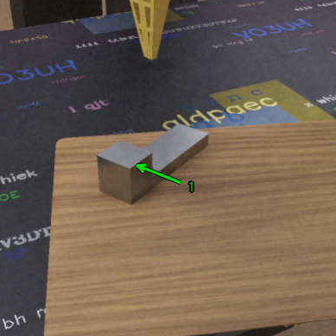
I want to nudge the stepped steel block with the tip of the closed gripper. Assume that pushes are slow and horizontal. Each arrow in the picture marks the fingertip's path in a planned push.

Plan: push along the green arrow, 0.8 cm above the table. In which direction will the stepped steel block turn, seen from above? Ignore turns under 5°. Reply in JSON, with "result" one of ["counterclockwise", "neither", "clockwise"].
{"result": "clockwise"}
